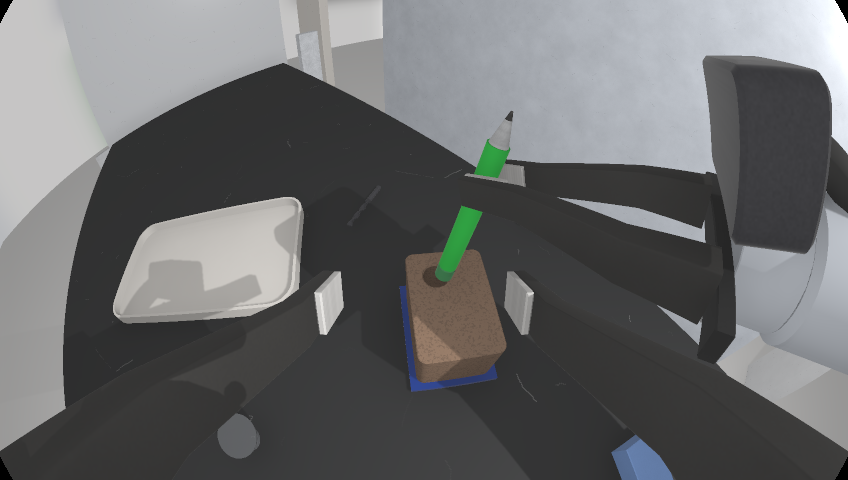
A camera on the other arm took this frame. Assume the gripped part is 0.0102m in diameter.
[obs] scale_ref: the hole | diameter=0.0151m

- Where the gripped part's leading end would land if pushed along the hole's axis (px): (442, 278)
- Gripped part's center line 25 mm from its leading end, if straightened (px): (447, 248)
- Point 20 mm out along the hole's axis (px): (438, 254)
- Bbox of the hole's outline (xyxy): [423, 265, 448, 286]
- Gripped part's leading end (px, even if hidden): (443, 275)
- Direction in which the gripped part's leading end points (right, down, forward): [-0.22, 0.69, 0.69]
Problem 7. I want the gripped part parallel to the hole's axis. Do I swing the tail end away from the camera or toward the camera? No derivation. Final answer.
Toward
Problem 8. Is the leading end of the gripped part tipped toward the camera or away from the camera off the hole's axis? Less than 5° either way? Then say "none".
Toward
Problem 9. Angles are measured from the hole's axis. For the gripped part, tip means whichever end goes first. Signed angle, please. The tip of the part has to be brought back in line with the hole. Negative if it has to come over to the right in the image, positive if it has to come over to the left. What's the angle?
-10°
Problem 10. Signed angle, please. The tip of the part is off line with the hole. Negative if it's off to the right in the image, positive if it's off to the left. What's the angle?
10°
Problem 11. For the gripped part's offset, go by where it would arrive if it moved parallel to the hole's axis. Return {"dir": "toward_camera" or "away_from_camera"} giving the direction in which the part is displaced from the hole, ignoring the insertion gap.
{"dir": "toward_camera"}
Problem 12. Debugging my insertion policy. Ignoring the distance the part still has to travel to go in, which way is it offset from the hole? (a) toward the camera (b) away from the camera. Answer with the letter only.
a
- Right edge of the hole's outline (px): (448, 277)
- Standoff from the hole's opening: 3 mm
